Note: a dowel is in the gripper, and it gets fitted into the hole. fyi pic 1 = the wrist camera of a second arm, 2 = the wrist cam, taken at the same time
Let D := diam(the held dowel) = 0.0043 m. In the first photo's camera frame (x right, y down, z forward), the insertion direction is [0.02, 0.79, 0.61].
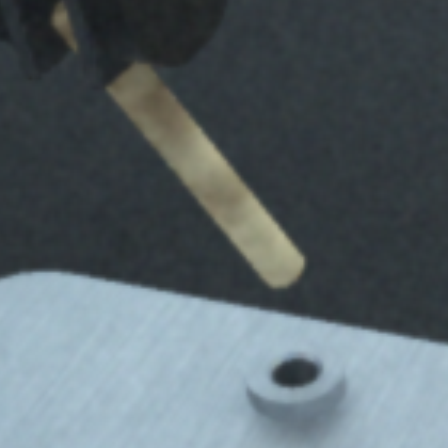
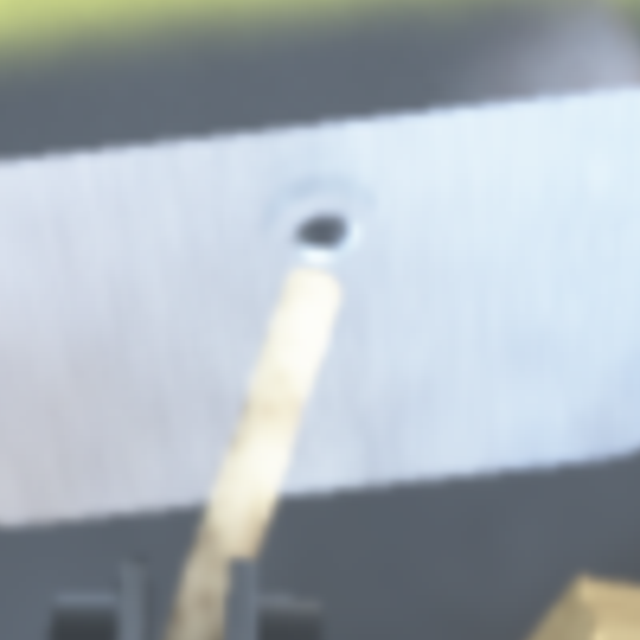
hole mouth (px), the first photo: [295, 369]
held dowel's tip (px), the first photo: [289, 276]
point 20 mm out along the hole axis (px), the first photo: [274, 206]
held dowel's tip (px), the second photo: [316, 276]
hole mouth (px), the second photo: [325, 237]
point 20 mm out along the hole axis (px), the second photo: [357, 424]
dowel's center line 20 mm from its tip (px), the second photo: [240, 505]
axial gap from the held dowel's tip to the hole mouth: 8.4 mm
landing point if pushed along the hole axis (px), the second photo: [304, 204]
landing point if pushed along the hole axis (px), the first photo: [297, 341]

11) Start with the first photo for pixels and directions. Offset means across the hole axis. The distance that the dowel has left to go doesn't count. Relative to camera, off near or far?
Far

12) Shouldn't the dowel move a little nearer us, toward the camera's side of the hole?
Yes

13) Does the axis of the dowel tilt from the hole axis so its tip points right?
yes

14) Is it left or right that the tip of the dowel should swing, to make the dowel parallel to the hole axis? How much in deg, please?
left, 27°
